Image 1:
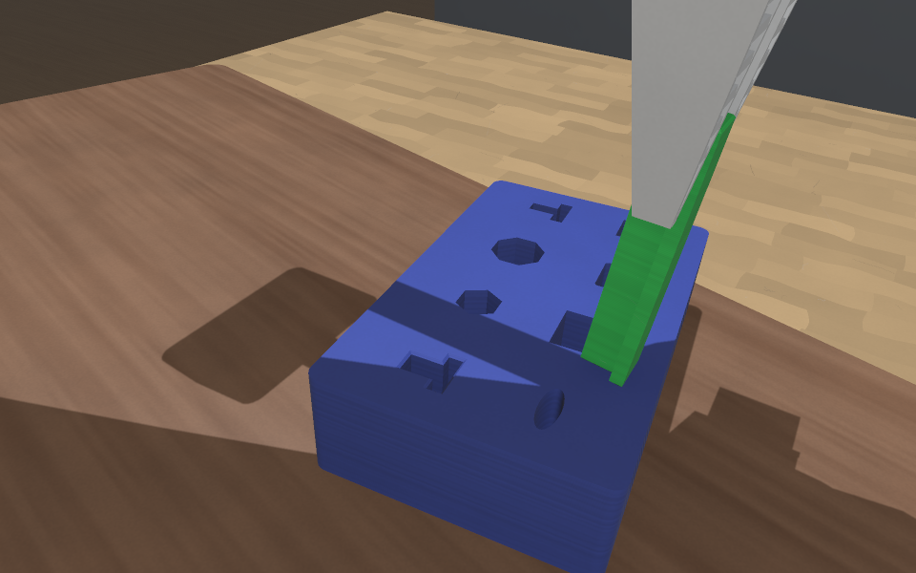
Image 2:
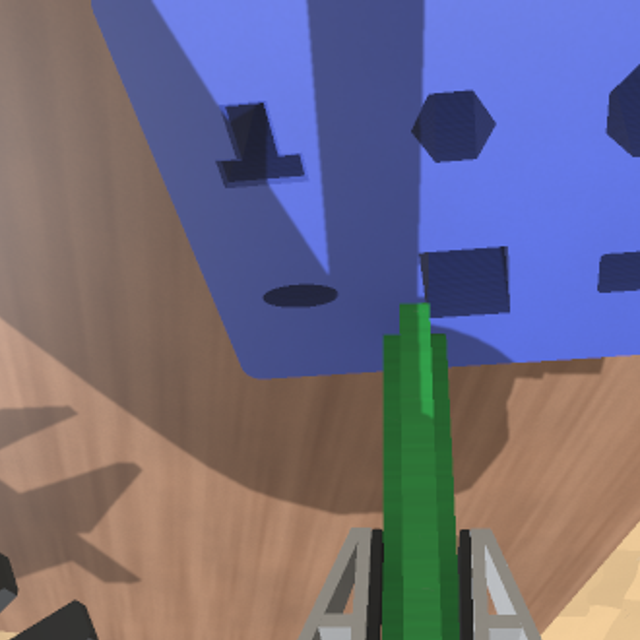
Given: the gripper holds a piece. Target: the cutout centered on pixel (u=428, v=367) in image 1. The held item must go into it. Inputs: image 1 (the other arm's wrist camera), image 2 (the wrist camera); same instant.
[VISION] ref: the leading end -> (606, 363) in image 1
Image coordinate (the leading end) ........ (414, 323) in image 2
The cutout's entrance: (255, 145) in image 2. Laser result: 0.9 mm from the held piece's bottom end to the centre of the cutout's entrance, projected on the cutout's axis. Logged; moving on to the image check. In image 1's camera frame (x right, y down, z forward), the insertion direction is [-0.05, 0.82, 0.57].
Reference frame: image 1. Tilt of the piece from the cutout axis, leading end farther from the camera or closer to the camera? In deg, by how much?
0°
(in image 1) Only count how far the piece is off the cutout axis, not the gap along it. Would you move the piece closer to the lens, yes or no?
Yes
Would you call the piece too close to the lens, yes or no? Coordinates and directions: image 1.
No
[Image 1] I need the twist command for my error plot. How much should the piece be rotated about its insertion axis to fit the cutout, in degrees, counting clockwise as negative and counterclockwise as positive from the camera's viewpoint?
6°
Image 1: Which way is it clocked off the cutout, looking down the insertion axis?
Clockwise
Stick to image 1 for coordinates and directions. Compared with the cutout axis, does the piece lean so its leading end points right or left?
Left
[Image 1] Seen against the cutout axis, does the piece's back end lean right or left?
Right
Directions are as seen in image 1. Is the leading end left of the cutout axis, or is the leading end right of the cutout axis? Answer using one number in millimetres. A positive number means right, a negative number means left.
44.0
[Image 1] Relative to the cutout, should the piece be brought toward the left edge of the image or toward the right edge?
It should be brought toward the left edge.
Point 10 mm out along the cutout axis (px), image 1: (429, 335)
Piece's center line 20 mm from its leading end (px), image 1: (629, 301)
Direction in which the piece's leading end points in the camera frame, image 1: [-0.15, 0.80, 0.58]
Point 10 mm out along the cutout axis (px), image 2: (246, 183)
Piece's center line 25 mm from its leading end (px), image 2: (417, 429)
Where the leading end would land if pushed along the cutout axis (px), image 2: (414, 319)
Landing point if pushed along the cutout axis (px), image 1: (605, 366)
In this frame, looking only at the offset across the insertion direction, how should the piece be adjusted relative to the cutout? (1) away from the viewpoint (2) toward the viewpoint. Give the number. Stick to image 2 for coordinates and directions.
2
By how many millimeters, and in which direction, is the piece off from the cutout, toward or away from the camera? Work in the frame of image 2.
32.7 mm away from the camera
